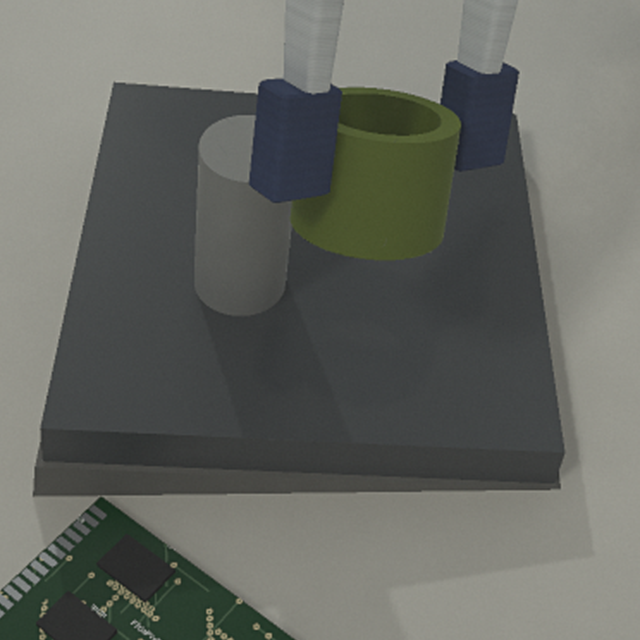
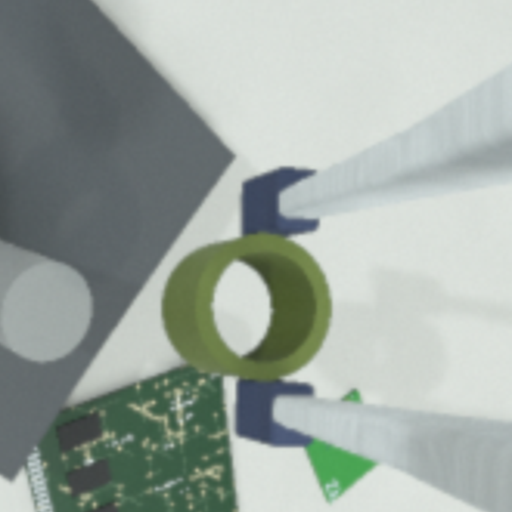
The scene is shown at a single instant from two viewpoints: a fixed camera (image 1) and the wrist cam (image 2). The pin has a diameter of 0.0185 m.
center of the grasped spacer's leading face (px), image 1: (366, 226)
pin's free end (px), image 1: (249, 147)
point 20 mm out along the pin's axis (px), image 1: (255, 63)
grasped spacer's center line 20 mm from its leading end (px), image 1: (382, 115)
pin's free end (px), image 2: (47, 312)
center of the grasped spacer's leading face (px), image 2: (224, 308)
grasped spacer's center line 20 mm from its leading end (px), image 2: (265, 307)
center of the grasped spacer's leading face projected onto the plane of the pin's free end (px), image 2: (199, 300)
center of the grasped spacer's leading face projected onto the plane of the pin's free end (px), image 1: (361, 261)
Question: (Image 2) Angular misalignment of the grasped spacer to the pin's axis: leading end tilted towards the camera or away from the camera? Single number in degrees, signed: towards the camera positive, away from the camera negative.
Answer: -20
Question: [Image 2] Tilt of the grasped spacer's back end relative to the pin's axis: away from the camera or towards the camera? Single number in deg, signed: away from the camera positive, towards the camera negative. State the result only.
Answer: -20
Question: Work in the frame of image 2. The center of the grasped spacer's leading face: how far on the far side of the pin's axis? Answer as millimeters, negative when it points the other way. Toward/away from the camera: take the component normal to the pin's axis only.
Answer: 31.1
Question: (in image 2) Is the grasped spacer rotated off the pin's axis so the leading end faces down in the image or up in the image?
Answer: down
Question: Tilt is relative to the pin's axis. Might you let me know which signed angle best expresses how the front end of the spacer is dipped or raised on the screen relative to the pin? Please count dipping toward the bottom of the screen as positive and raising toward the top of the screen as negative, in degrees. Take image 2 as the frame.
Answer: +7°
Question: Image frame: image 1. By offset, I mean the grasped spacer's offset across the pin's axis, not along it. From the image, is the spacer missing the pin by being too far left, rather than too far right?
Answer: No
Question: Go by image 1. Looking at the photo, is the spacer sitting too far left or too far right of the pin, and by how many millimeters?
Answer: Too far right, 22.0 mm
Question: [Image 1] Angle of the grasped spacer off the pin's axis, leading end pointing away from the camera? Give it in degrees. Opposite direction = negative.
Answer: -21
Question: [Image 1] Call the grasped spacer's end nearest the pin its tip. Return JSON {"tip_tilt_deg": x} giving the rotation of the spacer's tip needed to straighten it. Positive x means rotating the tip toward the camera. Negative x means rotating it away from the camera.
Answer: {"tip_tilt_deg": -21}
